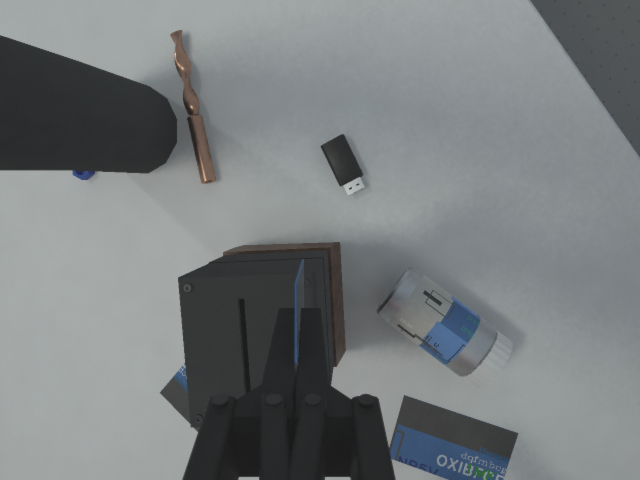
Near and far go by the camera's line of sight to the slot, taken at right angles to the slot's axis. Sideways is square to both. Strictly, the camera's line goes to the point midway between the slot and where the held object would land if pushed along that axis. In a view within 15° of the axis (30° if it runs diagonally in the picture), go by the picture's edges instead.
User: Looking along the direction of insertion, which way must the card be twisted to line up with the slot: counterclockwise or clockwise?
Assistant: counterclockwise
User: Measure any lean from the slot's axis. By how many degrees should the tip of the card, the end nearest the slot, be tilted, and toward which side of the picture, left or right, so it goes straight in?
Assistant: 3° to the right
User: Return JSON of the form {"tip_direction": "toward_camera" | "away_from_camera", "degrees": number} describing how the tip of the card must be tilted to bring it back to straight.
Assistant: {"tip_direction": "toward_camera", "degrees": 5}
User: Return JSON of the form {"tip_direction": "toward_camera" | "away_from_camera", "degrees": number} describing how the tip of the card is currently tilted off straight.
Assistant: {"tip_direction": "away_from_camera", "degrees": 5}
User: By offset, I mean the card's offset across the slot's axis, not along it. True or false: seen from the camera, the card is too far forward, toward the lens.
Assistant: True
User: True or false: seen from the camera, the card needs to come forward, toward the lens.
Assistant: False
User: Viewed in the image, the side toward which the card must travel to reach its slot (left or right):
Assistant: Left
